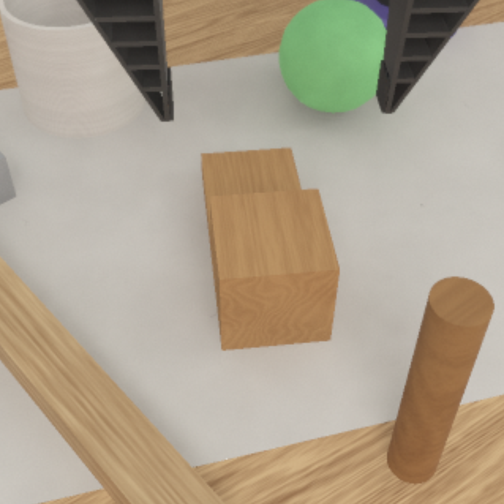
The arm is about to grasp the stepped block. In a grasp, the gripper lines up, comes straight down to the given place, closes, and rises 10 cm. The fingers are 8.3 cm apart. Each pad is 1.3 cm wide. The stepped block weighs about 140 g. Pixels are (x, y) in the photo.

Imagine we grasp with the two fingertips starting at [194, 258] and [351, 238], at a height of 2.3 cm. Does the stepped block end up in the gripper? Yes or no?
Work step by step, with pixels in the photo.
Way in: clear.
The fingers overlap it by 3.0 cm from their tips.
Width at the pads: 5.5 cm
Once gripped, the pads press on it head-on.
Weight: about 140 g
Center of mass: [264, 247], 0.4 cm horizontally from the middle of where it's gripped
The pads can hold that.
Answer: Yes
